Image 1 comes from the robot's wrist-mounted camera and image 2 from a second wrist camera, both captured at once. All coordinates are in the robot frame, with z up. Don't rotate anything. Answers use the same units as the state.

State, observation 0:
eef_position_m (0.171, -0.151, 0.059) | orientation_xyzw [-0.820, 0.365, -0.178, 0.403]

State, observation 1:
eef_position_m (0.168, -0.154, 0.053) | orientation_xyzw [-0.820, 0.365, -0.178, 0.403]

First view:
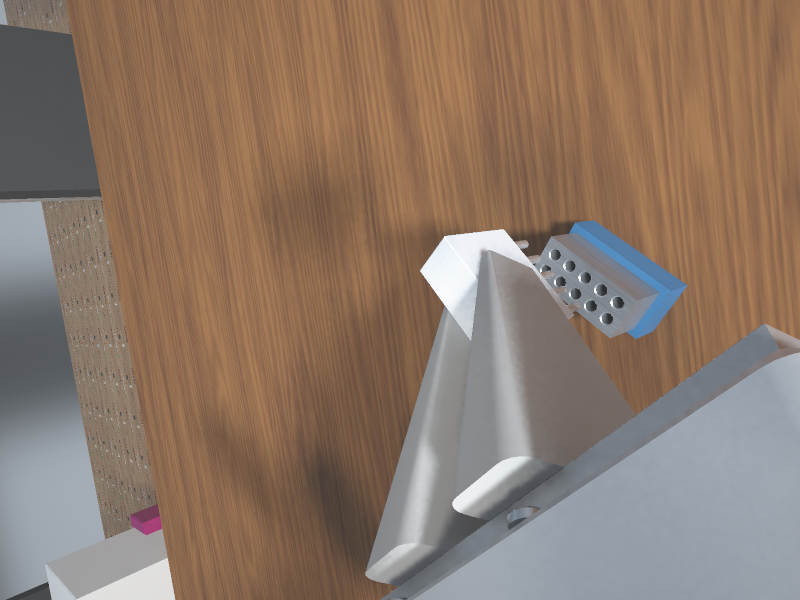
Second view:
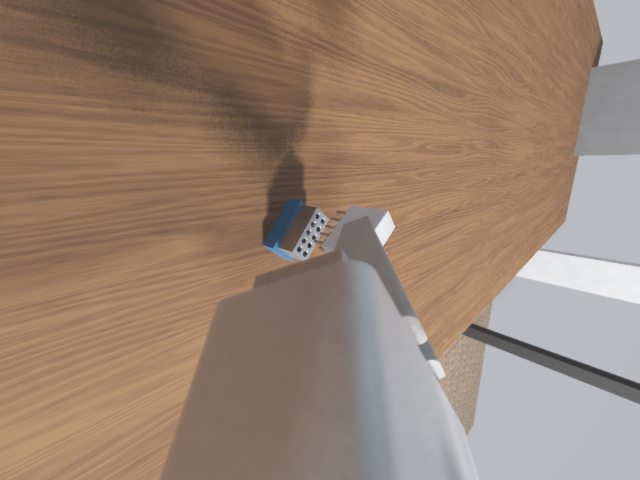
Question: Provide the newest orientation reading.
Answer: [-0.820, 0.365, -0.178, 0.403]

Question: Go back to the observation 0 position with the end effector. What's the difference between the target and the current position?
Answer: (0.003, 0.003, 0.006)
